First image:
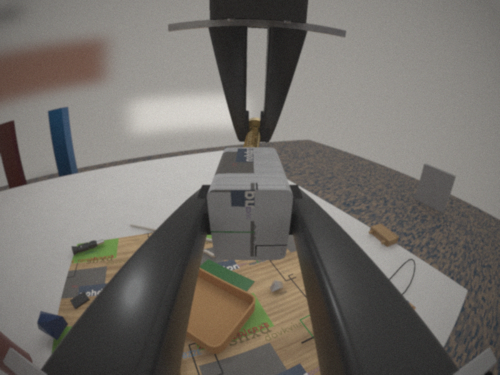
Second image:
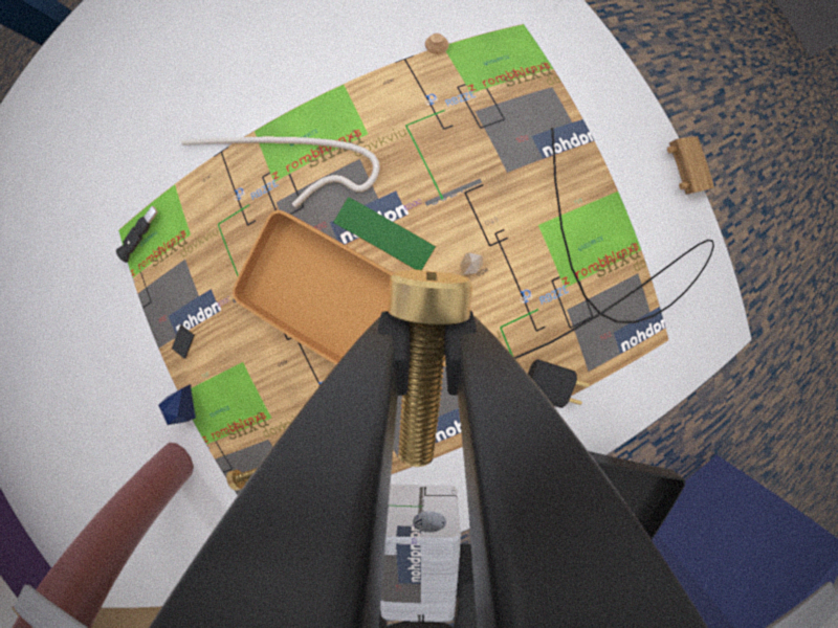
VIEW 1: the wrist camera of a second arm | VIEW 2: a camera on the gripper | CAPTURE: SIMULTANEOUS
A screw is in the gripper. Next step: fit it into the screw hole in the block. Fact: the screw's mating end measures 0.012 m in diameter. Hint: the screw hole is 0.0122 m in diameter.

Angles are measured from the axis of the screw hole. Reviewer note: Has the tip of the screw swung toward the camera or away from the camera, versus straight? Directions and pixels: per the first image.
The tip has swung 6° away from the camera.
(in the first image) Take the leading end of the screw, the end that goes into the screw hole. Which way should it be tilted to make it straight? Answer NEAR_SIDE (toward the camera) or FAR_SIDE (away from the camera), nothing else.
NEAR_SIDE
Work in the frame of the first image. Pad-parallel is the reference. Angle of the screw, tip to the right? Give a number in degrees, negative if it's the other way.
-5
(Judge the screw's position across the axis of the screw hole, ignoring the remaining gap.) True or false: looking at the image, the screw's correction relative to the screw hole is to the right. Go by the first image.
True
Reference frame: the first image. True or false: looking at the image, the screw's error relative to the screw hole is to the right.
False
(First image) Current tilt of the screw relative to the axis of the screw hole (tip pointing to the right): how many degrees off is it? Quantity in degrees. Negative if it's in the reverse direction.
-5
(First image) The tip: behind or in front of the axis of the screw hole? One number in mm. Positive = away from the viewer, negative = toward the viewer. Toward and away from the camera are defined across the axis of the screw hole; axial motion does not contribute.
2.3
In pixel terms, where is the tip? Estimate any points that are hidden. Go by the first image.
(249, 153)
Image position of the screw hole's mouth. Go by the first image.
(257, 162)
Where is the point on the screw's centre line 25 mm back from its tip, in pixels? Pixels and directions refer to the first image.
(252, 141)
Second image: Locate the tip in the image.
(415, 457)
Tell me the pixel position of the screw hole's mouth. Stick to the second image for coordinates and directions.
(429, 521)
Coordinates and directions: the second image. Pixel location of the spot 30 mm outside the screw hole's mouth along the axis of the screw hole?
(429, 452)
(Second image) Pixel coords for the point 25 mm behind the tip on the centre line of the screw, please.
(421, 391)
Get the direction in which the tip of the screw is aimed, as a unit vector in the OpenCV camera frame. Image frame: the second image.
[-0.08, 0.96, 0.25]
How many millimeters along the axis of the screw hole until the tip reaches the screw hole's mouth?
26.6 mm
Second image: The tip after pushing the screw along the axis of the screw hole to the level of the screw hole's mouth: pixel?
(416, 516)
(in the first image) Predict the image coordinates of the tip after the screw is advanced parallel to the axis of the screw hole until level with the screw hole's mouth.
(249, 167)
